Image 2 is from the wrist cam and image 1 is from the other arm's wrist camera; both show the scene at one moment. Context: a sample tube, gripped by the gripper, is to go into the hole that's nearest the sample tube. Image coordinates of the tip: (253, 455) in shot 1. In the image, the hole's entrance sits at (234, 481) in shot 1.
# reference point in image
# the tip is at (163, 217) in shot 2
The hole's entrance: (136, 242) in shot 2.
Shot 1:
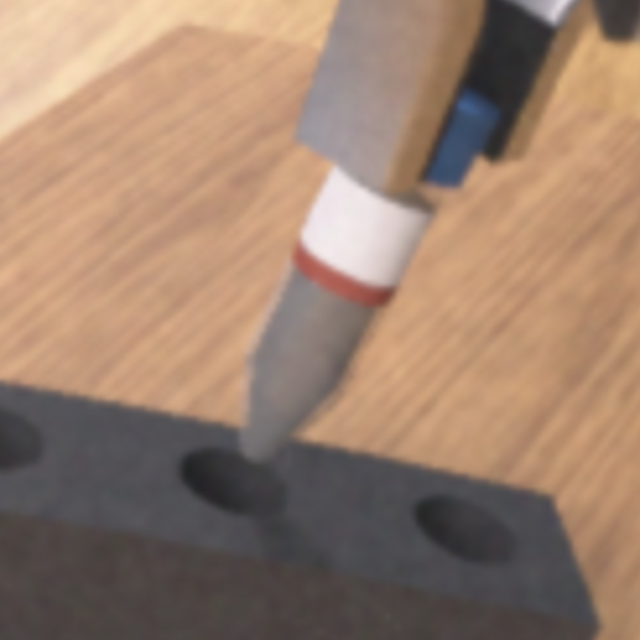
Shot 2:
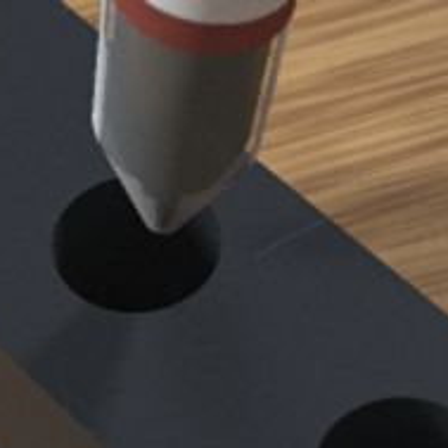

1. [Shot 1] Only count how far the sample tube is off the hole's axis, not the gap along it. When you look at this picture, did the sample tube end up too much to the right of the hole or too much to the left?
right

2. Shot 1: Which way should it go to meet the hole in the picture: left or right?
Left

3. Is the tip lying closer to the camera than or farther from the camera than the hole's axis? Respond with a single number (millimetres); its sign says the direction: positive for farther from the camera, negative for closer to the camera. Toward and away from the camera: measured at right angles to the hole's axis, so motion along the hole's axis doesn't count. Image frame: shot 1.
+3.0

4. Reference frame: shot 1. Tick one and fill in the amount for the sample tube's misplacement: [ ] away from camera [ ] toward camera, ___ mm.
Away from camera, 3.0 mm

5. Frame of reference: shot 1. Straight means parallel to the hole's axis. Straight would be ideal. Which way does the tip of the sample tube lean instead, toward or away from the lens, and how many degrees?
Toward the lens, 8°

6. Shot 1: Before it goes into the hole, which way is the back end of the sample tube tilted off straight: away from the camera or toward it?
The back end is tilted 8° away from the camera.
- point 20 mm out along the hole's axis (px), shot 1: (269, 386)
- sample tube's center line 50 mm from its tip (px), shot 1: (378, 203)
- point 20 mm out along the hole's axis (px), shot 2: (122, 122)
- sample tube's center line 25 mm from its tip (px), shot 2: (188, 61)
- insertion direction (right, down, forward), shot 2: [0.00, 0.43, 0.90]
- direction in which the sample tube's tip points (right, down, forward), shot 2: [-0.16, 0.40, 0.90]
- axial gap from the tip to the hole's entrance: 4.6 mm
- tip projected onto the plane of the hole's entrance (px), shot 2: (165, 242)
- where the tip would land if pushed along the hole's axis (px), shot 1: (246, 476)
